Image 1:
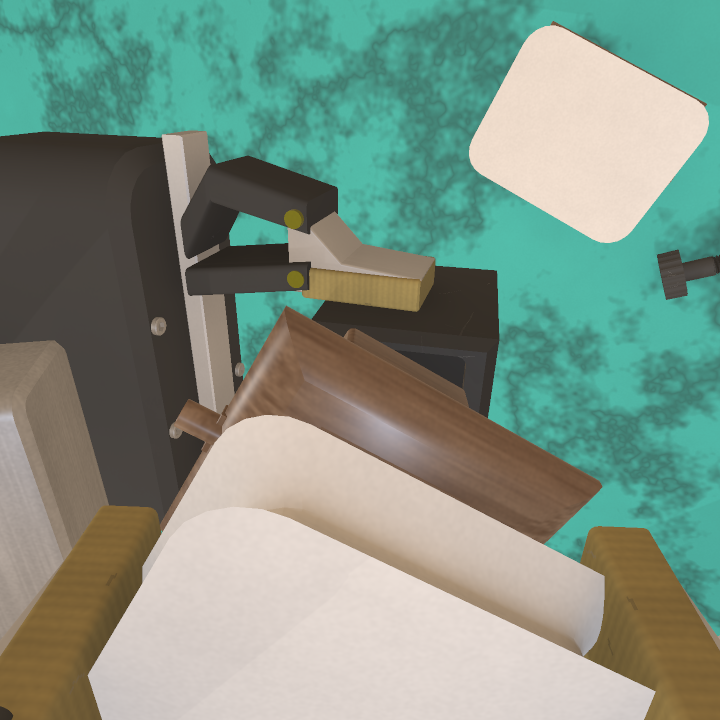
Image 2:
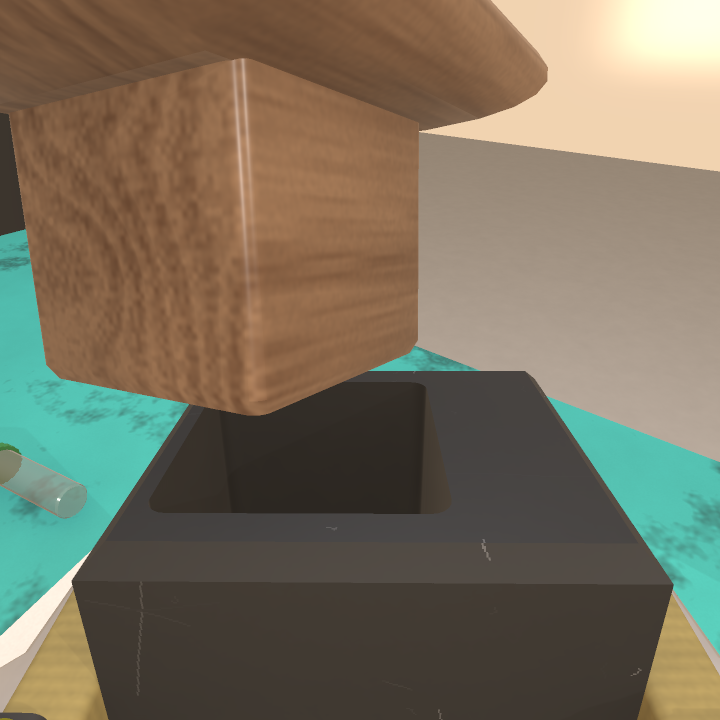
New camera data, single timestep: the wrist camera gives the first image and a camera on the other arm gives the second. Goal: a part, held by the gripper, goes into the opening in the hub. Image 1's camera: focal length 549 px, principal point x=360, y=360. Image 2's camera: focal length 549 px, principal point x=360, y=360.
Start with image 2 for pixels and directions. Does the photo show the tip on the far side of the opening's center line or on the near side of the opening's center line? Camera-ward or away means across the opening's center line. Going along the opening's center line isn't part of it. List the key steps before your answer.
Image 2: tip at x=247, y=363, opening at x=312, y=434
Image 1: tip at x=374, y=406, opening at x=396, y=407
Let g be the gap along the axis, d the offset away from image 2's camera, and s the offset to the right in image 2
s ≈ -6.9 mm
In image 2 it looks 8.1 mm out along the axis: 0.87 g + 0.5 d + 0.03 s = 8.1
In image 1 it looks -4.6 mm across the axis (right is positive): 0.93 d + 0.36 s = -4.6
Solving: g = 10.9 mm, d = -2.3 mm
Answer: Near side
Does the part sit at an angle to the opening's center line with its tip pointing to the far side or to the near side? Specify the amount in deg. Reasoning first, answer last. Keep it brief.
If it were straight, the part would be seen about 68° from end-on
It's seen about 77° from end-on
Its tail end leans 77 - 68 = 9° to the far side, so its tip points to the near side
Answer: 9° to the near side
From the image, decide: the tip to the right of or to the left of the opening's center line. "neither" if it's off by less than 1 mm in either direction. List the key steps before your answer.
Tip at x=247, y=363, opening at x=312, y=434
Gap along the axis ≈ 10.9 mm
Pushed straight in, it lands at x=254, y=448
Its miss has a component of 58.3 px left
Scale that way ≈ 8.38 px/mm
Offset = 58.3 / 8.38 = 7.0 mm
Answer: Left
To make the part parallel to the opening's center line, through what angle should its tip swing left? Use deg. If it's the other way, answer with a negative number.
-1
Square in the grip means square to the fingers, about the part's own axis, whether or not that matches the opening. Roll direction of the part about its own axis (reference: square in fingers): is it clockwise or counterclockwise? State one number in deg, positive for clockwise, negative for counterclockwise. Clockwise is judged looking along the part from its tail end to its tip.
30
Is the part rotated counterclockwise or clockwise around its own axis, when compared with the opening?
Clockwise
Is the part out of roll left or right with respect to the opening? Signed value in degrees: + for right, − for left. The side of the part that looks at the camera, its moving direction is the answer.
-30
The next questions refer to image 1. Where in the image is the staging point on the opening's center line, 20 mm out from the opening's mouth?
x=382, y=456
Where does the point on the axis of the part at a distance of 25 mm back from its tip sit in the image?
x=372, y=479
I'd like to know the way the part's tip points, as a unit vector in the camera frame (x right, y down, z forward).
[0.04, -0.45, 0.89]
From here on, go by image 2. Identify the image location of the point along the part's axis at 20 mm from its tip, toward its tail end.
x=234, y=172
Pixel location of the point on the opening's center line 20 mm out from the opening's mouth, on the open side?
x=304, y=274
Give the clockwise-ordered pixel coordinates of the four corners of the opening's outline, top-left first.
x=219, y=382, x=425, y=382, x=455, y=514, x=141, y=512
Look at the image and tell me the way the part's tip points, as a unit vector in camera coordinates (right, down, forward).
[0.02, 0.98, 0.22]
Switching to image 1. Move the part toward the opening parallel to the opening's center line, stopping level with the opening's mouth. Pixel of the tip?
x=383, y=382
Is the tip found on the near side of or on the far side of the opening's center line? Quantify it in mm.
5.5 mm to the near side
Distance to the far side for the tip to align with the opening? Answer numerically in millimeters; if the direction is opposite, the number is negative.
5.5
